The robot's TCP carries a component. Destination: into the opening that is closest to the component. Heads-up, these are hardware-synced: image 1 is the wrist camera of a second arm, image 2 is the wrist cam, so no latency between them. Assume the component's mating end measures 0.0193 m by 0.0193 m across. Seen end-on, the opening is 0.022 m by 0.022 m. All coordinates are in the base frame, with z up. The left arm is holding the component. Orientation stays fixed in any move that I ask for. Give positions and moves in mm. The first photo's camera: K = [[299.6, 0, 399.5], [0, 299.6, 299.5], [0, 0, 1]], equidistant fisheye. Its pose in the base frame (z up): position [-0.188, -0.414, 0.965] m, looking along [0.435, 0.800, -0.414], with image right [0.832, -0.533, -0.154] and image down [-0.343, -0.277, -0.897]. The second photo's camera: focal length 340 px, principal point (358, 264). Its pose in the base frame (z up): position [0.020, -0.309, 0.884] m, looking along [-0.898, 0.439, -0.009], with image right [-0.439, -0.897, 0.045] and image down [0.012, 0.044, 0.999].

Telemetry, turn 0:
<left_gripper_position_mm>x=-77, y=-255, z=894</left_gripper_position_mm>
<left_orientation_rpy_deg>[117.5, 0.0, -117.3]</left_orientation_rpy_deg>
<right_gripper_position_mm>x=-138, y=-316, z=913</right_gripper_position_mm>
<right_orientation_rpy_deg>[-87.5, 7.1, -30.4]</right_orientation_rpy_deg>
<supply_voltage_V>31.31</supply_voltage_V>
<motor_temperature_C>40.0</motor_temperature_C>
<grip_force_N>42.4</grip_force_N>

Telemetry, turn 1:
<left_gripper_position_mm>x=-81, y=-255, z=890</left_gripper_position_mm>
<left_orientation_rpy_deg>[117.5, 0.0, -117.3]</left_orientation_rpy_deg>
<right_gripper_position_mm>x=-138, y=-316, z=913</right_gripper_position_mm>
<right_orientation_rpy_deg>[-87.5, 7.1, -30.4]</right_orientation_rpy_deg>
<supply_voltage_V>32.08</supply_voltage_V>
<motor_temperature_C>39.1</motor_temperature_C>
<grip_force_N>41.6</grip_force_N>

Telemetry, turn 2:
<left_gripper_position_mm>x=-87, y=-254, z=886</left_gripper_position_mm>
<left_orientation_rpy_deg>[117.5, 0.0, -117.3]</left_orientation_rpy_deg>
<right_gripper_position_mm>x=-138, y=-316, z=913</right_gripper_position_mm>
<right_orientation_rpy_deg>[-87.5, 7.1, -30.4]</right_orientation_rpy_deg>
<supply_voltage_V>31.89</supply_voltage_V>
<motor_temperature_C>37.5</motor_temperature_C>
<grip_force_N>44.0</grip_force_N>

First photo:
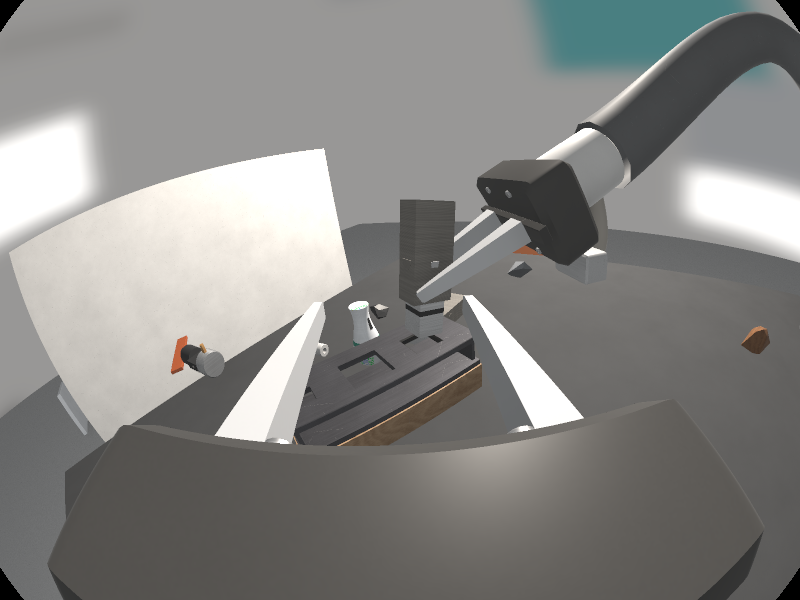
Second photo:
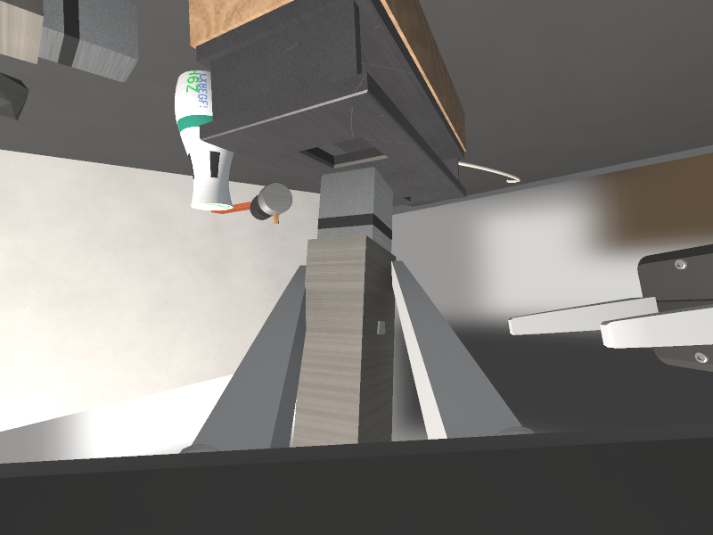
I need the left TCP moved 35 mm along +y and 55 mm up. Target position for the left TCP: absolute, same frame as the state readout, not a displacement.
x=-87, y=-219, z=941
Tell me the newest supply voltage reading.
31.89 V
